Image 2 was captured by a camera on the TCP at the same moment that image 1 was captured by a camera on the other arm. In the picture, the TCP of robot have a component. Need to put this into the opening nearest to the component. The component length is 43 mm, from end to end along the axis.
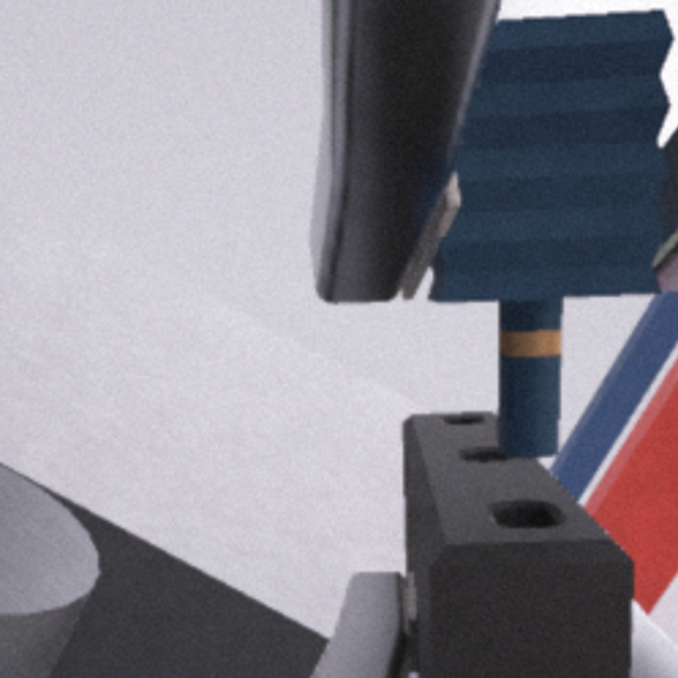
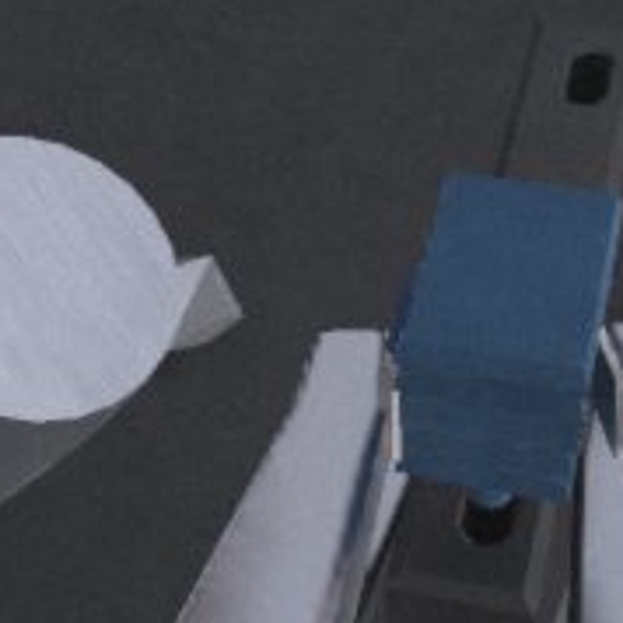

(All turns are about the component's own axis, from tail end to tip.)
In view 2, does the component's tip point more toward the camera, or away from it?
away

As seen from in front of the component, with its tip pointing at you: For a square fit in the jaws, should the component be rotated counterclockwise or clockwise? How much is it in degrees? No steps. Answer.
14.5° clockwise
